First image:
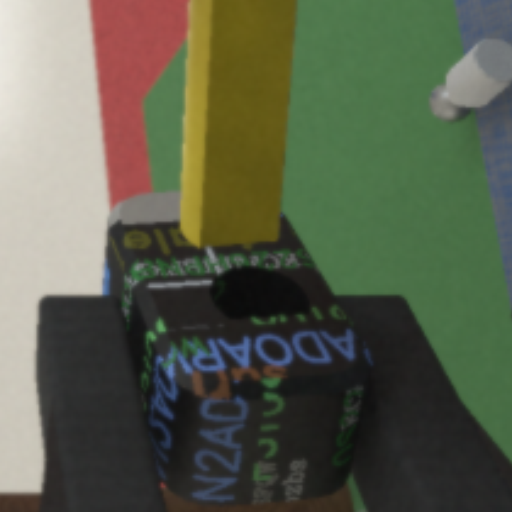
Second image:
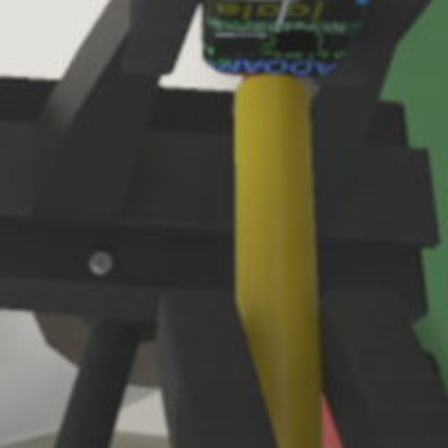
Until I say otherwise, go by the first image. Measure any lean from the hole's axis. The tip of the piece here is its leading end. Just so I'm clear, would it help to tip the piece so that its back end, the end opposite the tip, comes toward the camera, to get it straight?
Yes
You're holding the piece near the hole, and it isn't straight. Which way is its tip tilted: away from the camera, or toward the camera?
toward
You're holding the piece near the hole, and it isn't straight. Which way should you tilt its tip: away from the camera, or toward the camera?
away
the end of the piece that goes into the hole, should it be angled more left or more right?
left
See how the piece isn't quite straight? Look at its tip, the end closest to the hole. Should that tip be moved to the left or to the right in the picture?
Left
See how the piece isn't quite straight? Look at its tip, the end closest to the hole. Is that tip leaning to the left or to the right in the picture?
Right
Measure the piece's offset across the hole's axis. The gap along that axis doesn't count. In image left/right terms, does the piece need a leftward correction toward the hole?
No
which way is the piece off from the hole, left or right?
left
